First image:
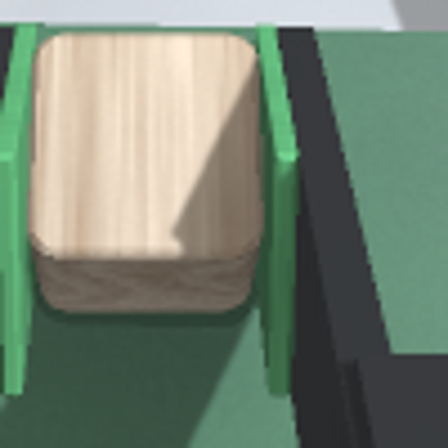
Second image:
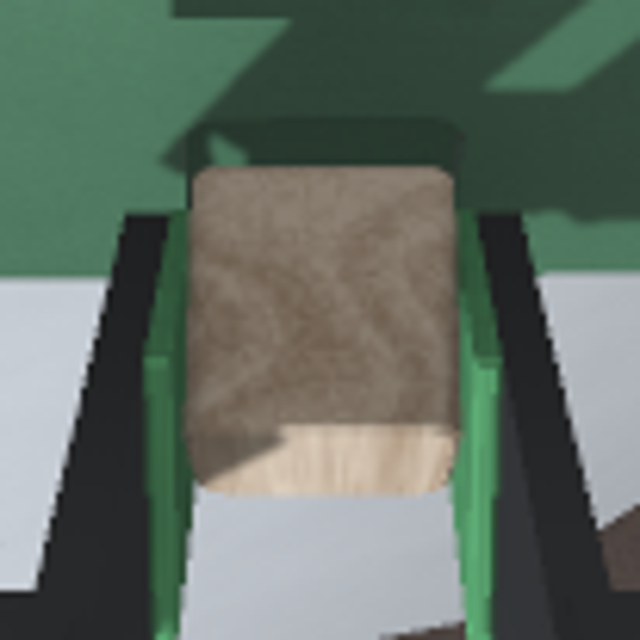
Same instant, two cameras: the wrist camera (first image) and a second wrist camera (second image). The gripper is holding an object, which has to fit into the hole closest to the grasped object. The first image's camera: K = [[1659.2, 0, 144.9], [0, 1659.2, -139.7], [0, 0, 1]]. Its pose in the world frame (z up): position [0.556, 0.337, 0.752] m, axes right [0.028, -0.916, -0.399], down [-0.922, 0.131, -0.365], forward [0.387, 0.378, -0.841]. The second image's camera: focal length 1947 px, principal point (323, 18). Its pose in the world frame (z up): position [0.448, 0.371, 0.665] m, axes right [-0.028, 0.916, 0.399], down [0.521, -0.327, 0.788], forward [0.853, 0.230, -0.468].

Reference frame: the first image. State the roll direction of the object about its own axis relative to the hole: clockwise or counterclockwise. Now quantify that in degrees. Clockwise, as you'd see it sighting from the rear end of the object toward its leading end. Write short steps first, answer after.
Across its leading end, its midline runs from (47, 207) to (242, 207)
Matched to the hole, that would run from (48, 205) to (242, 210)
So it's rolled about 2° counterclockwise
Answer: counterclockwise, 2 degrees
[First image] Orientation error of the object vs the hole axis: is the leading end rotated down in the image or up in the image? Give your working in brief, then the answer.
Leading end at (145, 207)
20 mm back along its center line: (145, 142)
If it were straight, that would be at (139, 162)
The difference has a component of 20.2 px up in the image
At about 11.56 px/mm, that's 20.2 / 11.56 = 1.7 mm
Its rear end leans asin(1.7 / 20) = 5° that way, so its leading end points down in the image
Answer: down
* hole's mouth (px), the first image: (146, 211)
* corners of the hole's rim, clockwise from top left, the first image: (41, 101), (257, 105), (257, 328), (30, 323)
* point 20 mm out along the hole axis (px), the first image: (141, 167)
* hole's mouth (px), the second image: (321, 182)
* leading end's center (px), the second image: (323, 209)
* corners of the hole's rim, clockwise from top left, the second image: (180, 119), (469, 117), (445, 237), (189, 240)
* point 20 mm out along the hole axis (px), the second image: (327, 420)
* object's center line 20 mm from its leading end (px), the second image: (323, 458)
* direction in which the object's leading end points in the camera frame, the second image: [0.00, -0.90, 0.44]
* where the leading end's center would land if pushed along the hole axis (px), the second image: (322, 181)
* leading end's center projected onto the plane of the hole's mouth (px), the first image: (146, 212)
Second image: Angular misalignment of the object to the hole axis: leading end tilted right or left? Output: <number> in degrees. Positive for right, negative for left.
+1
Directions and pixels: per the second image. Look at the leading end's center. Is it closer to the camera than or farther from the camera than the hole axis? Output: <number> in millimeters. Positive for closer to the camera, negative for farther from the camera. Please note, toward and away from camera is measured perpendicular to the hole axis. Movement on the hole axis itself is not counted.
+0.1
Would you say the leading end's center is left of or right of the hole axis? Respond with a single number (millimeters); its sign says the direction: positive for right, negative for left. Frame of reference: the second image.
+0.1
